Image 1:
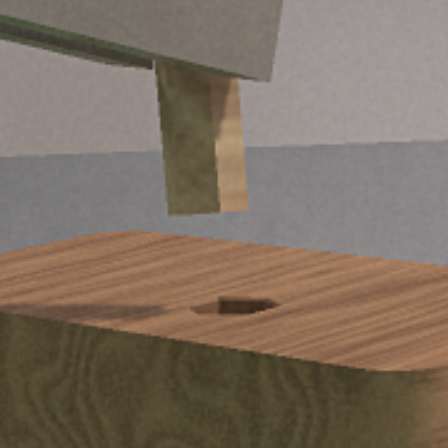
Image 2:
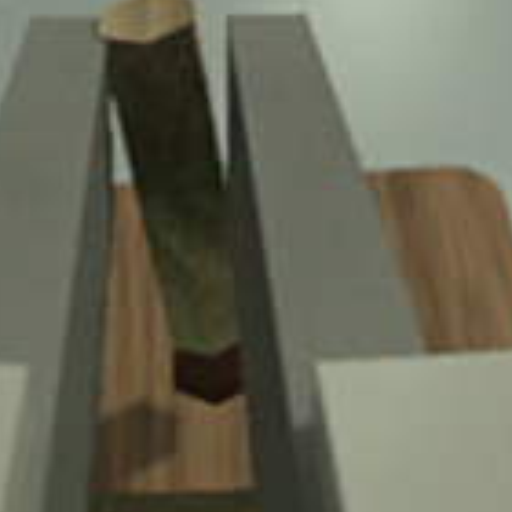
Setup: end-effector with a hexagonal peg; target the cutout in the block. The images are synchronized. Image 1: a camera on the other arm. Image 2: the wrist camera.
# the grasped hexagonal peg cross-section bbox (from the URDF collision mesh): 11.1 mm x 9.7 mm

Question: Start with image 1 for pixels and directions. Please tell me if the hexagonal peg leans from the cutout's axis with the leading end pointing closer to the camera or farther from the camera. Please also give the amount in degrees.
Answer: closer, 8 degrees
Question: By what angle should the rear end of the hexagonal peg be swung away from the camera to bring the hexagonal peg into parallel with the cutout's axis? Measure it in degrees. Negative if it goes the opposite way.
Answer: -8
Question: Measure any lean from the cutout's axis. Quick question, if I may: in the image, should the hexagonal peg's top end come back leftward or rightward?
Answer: It should come back 2° rightward.
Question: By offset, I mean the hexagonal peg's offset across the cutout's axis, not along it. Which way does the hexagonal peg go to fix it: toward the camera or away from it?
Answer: Away from the camera, 3 mm.
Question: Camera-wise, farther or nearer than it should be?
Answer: Nearer
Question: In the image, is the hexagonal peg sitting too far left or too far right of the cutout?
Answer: Left
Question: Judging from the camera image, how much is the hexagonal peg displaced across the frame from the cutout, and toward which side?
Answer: 3 mm toward the left
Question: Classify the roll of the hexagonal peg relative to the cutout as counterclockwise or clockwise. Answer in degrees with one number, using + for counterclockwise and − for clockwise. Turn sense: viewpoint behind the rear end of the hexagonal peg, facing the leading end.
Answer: 0
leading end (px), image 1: [208, 212]
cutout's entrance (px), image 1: [232, 305]
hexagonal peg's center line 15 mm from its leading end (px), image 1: [198, 98]
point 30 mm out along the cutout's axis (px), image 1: [222, 82]
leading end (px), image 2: [210, 324]
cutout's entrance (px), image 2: [213, 367]
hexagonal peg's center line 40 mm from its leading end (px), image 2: [153, 50]
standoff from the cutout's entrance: 13 mm
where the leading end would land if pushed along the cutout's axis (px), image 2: [212, 389]
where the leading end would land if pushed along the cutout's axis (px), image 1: [213, 310]
